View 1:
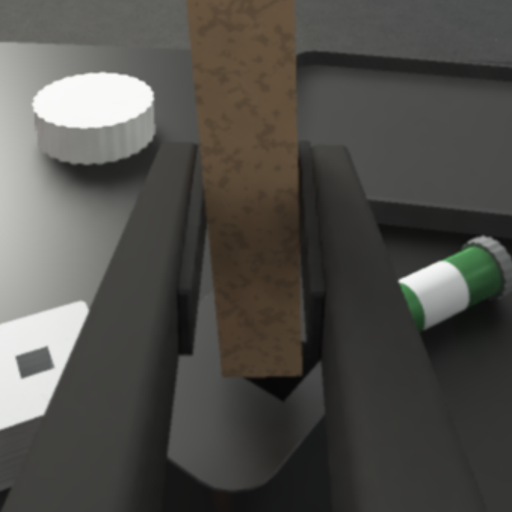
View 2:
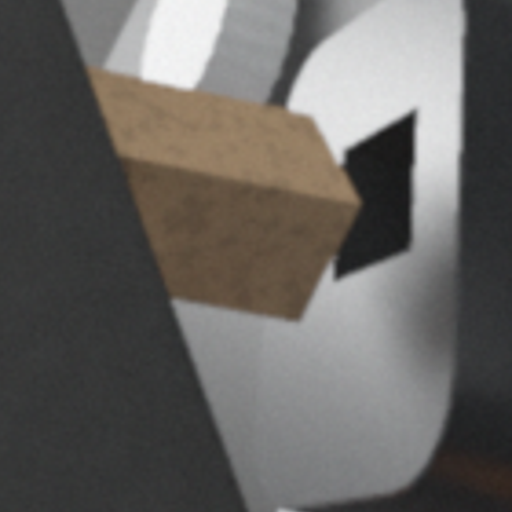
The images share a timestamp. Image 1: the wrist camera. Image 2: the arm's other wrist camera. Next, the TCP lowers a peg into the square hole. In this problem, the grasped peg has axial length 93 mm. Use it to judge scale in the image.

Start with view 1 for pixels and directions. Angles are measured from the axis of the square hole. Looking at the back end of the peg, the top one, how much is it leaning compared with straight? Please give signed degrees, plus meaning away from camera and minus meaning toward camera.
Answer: -4°
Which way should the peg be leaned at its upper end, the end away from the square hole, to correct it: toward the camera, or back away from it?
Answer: Back away from it
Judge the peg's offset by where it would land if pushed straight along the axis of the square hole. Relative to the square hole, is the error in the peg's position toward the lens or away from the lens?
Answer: Toward the lens
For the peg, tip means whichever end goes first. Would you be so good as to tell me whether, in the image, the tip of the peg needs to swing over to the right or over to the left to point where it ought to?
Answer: It needs to swing 3° over to the left.
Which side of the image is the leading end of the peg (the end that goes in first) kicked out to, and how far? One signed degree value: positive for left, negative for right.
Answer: -3°
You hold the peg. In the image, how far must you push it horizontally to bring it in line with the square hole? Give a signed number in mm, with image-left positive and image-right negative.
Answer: -2.6 mm
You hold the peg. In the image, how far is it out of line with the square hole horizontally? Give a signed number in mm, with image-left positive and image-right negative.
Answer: +2.6 mm
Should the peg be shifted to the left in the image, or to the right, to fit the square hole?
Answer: It should be shifted to the right.
